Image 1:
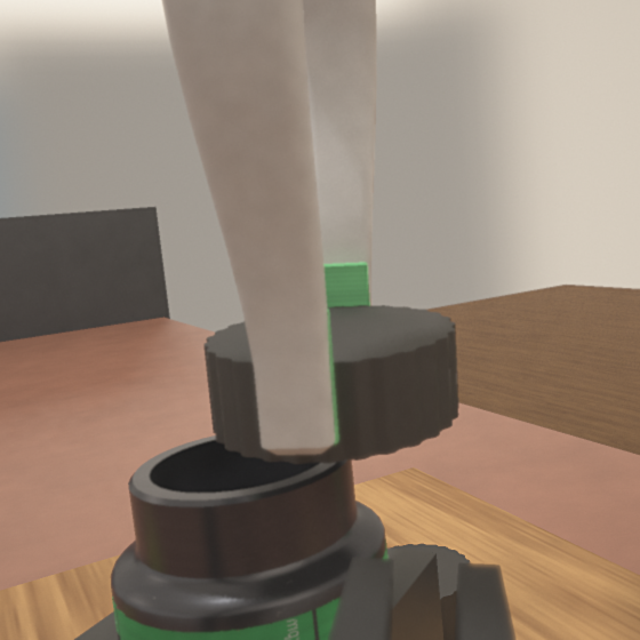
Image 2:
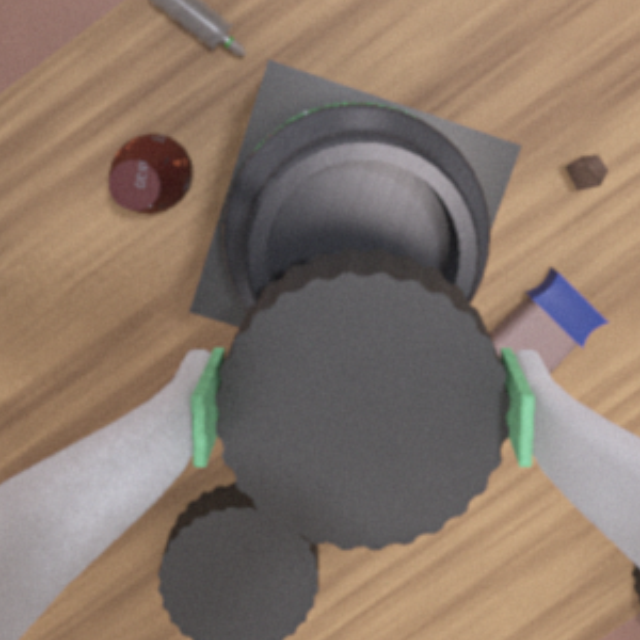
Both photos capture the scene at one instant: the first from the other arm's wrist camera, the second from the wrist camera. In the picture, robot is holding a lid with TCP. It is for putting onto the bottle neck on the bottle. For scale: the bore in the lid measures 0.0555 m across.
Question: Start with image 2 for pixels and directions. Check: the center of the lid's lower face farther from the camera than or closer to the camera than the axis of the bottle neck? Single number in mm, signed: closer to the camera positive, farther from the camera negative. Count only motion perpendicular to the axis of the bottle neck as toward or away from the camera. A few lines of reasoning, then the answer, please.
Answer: Image 2: leading end at (362, 378), bottle neck at (363, 257)
Image 1: leading end at (337, 414), bottle neck at (242, 458)
Let g be the gap along the axis, d the offset away from image 2's camera, and s the offset to the right in image 2
s ≈ -6.6 mm
In image 2 it looks 25.5 mm out along the axis: 0.21 g + 0.98 d + 0.07 s = 25.5
In image 1 it looks 6.9 mm out along the axis: 0.95 g - 0.03 d + 0.3 s = 6.9
Solving: g = 10.1 mm, d = 24.3 mm
So: -24.3

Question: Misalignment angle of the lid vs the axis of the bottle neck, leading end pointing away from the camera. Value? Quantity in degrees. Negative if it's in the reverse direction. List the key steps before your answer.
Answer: Leading end at (362, 378)
20 mm back along its center line: (362, 414)
If it were straight, that would be at (368, 410)
The difference has a component of 2.0 px farther from the camera
At about 4.73 px/mm, that's 2.0 / 4.73 = 0.4 mm
Its back end leans asin(0.4 / 20) = 1° that way, so its leading end points closer to the camera
So: -1

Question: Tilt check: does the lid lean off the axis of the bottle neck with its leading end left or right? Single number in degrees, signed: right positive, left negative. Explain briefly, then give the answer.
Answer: Leading end at (362, 378)
20 mm back along its center line: (362, 414)
If it were straight, that would be at (368, 410)
The difference has a component of 6.8 px left
At about 4.98 px/mm, that's 6.8 / 4.98 = 1.4 mm
Its back end leans asin(1.4 / 20) = 4° that way, so its leading end points right
So: 4

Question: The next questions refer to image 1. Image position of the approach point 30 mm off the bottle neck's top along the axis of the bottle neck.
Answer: (228, 341)

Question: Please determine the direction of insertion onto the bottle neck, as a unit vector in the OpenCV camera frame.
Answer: [0.08, 0.99, 0.12]

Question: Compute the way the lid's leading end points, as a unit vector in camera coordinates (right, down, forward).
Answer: [0.05, 0.98, 0.19]

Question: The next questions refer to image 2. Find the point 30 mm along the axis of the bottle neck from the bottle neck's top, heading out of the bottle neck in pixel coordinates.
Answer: (373, 286)

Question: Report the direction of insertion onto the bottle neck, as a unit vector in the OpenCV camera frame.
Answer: [-0.06, -0.17, 0.98]

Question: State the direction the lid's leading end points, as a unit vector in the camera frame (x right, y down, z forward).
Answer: [0.00, -0.21, 0.98]

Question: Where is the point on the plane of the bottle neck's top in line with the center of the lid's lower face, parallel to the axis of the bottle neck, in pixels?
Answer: (360, 364)

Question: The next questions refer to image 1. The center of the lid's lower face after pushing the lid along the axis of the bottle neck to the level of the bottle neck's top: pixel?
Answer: (341, 454)

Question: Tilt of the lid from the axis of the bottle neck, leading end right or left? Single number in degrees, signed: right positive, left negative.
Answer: -1

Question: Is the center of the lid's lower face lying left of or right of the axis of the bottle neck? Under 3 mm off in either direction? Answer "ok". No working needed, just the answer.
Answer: Right
